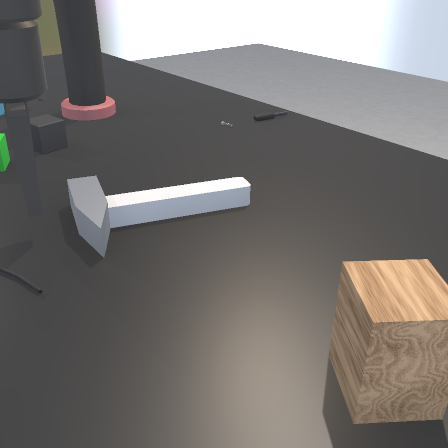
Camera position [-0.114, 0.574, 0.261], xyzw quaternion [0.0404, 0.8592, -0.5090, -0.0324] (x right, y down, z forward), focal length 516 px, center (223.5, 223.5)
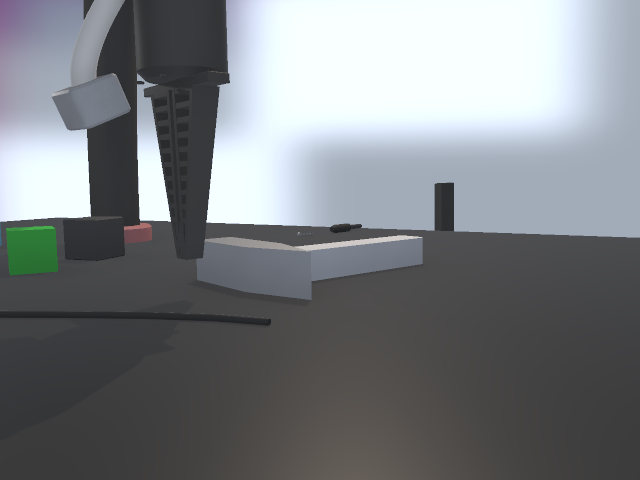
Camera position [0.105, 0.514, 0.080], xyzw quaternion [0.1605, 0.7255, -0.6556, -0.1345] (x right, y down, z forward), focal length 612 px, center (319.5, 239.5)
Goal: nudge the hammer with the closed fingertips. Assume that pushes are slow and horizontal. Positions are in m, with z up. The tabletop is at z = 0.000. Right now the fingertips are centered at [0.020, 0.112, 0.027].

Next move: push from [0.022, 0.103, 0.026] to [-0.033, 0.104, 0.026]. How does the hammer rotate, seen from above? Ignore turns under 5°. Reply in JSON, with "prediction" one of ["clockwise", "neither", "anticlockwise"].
{"prediction": "anticlockwise"}
